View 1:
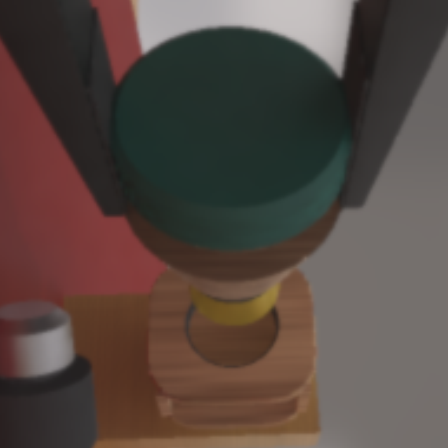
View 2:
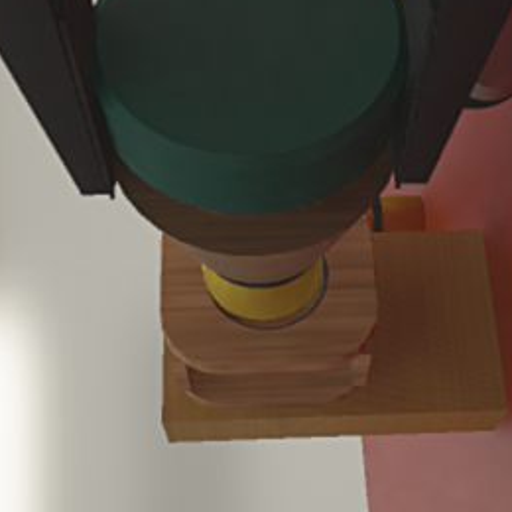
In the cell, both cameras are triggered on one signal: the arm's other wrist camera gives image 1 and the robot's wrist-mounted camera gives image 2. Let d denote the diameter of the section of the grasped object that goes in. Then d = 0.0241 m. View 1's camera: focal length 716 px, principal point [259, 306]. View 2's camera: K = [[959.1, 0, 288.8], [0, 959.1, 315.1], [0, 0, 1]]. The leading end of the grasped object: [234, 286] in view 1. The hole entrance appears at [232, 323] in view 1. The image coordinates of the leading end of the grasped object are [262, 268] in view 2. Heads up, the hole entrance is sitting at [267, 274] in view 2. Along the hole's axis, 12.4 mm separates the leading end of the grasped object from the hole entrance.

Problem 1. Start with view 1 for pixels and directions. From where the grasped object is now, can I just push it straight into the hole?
Not yet. Shift the grasped object 0.0009 m left and 0.0053 m closer to the camera. Then push it straight in.
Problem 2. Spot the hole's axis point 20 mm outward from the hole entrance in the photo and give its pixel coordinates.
[230, 291]
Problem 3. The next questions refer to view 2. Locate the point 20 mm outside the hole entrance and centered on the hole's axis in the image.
[265, 226]
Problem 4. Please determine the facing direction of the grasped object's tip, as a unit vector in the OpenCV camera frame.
[0.00, 0.43, 0.90]
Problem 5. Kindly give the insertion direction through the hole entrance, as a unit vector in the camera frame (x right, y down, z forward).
[0.00, 0.43, 0.90]
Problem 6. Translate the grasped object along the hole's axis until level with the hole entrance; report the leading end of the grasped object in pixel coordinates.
[264, 296]
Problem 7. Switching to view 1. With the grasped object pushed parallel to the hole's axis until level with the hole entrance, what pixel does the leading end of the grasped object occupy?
[234, 306]
